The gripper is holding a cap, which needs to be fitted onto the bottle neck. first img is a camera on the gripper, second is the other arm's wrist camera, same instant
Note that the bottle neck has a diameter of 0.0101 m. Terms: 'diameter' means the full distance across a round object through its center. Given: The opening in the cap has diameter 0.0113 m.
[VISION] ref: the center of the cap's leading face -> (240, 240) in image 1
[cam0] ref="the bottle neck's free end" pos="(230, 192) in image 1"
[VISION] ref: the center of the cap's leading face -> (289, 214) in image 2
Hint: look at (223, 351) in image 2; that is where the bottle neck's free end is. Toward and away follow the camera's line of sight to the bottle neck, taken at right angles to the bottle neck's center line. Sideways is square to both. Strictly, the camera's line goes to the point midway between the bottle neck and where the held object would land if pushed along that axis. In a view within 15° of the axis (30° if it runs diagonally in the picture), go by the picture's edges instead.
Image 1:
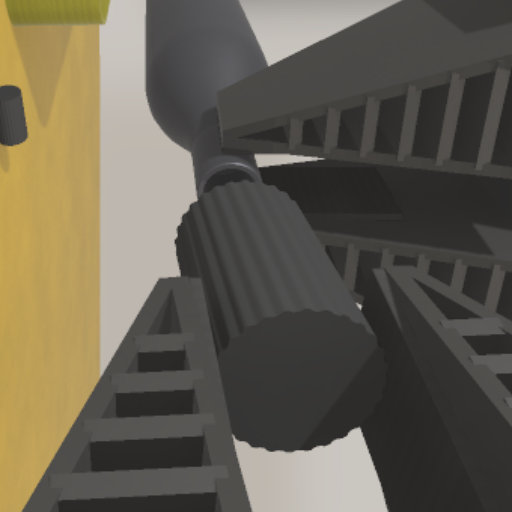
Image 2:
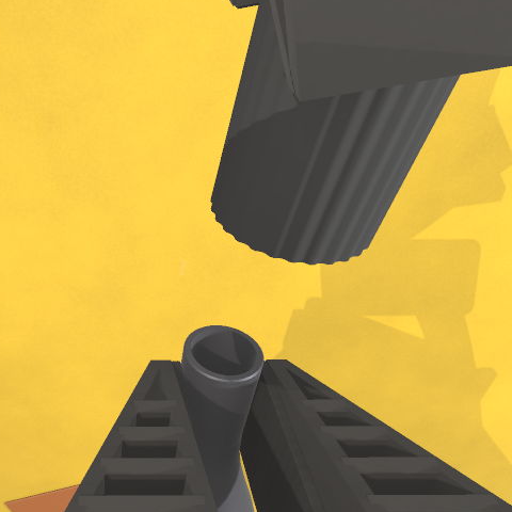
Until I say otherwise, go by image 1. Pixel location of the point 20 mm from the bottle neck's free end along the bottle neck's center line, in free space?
(246, 267)

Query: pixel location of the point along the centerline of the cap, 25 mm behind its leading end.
(291, 369)

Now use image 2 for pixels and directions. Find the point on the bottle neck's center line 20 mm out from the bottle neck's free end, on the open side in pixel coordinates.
(254, 215)

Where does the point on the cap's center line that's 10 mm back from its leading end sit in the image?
(323, 124)

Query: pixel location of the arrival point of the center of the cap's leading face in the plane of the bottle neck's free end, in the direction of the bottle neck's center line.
(252, 346)

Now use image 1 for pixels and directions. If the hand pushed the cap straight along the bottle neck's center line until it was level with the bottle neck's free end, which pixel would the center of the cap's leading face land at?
(225, 170)

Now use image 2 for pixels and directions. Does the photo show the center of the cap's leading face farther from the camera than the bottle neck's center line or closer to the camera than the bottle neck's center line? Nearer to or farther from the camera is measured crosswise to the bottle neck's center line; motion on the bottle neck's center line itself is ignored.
Farther

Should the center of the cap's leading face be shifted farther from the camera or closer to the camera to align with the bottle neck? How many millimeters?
Closer, 2.2 mm

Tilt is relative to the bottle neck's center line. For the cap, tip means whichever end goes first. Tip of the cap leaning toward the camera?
No

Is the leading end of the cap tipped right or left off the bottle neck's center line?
Left

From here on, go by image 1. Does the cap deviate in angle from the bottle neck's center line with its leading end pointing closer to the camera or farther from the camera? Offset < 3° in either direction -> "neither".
neither
